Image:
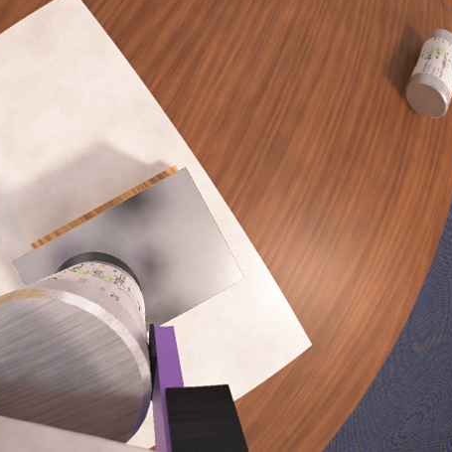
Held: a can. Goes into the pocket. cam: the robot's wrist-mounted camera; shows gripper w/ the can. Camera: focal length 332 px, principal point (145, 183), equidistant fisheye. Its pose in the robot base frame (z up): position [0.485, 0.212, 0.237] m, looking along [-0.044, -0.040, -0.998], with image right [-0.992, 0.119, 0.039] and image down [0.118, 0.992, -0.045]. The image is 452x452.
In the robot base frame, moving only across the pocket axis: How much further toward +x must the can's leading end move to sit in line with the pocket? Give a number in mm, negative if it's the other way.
1.4
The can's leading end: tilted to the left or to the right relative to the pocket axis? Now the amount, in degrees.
right, 3°
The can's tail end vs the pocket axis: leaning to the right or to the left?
left
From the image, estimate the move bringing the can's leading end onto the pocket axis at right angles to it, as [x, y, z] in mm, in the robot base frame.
[1.4, -2.9, 0.0]
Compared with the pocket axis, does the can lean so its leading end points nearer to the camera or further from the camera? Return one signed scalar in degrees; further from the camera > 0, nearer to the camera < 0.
6
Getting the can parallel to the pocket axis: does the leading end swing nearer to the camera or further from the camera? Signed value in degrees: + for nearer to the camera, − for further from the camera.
6
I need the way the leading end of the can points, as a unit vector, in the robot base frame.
[-0.01, 0.12, -0.99]
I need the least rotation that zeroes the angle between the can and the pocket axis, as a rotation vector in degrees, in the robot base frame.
[-7, 0, 0]
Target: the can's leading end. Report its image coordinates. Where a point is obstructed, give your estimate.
(96, 307)
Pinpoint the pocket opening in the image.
(95, 297)
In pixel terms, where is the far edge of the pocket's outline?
(81, 336)
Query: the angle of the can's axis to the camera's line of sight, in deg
14°
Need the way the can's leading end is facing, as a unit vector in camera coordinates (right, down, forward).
[-0.02, 0.16, 0.99]
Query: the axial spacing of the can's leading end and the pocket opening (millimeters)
10.4 mm
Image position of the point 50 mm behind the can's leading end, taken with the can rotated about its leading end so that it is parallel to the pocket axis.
(83, 347)
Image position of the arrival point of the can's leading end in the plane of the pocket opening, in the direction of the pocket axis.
(98, 301)
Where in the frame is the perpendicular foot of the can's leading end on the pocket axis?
(93, 302)
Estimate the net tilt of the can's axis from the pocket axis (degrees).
7°
